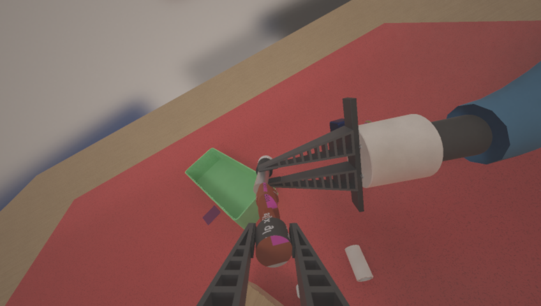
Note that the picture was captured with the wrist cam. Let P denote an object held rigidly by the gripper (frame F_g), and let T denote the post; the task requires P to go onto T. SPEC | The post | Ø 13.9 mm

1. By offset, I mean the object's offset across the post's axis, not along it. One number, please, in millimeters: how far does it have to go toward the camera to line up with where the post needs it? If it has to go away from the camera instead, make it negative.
+5 mm
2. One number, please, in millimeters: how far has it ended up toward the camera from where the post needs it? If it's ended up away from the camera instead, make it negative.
-5 mm
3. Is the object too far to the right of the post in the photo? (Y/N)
Y
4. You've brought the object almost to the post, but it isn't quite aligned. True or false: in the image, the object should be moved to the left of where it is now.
True
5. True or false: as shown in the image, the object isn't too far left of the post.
True
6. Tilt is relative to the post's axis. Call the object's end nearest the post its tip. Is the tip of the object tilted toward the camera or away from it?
away
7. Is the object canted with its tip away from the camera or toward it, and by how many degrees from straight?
Tip away from the camera, 8°
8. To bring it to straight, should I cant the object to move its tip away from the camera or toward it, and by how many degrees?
Tip toward the camera, 8°
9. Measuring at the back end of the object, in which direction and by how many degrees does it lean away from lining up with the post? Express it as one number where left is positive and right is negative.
-7°
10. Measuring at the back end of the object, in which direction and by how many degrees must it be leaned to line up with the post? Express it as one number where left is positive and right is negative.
+7°
